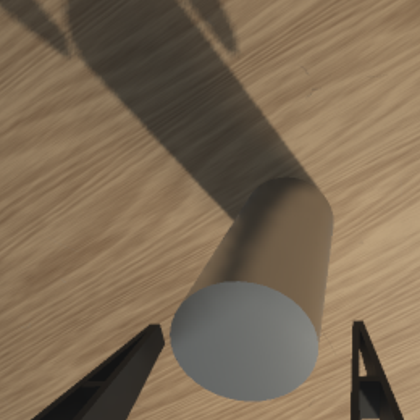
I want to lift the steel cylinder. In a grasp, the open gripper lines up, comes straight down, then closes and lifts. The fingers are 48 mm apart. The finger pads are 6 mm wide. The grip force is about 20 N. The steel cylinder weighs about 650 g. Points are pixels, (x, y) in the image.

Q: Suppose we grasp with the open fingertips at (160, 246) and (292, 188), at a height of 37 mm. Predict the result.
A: A finger catches its edge, and pushes it aside.
